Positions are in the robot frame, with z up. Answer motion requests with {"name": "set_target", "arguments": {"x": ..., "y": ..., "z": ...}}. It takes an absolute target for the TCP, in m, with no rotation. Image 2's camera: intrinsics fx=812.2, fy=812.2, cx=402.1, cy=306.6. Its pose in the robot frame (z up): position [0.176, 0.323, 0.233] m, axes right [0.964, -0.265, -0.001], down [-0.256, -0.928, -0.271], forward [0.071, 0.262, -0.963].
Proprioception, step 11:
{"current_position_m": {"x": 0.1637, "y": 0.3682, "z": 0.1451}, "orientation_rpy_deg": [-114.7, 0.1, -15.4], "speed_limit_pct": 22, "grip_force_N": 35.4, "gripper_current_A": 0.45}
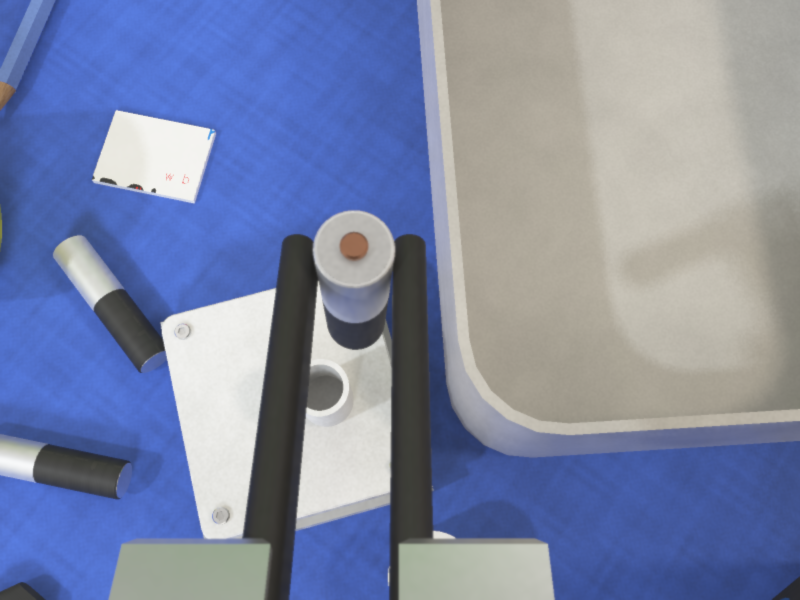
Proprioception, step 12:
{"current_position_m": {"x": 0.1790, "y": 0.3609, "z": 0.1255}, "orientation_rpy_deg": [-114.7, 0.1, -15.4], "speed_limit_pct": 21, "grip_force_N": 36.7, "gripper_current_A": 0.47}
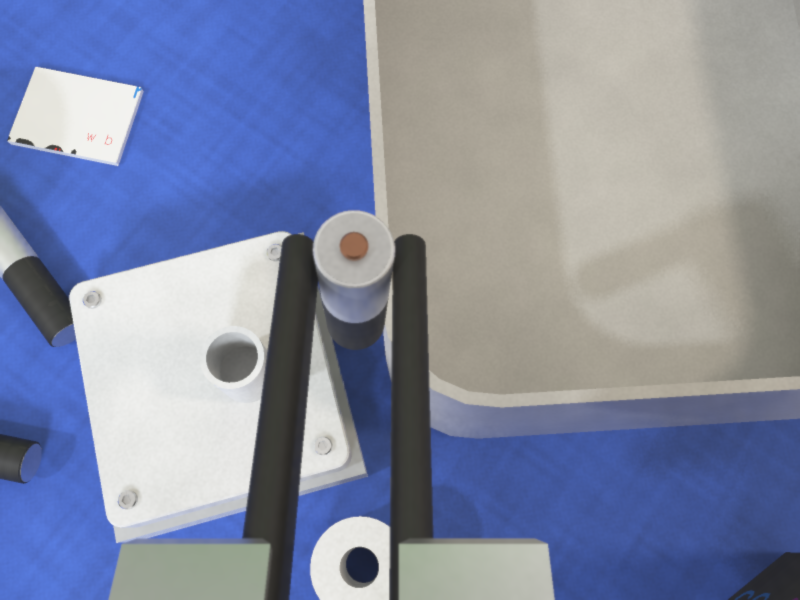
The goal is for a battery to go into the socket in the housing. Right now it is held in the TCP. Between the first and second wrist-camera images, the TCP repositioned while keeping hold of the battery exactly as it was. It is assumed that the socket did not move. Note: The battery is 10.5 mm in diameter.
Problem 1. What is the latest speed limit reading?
21%

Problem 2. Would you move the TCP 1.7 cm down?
{"name": "set_target", "arguments": {"x": 0.1790, "y": 0.3609, "z": 0.1085}}
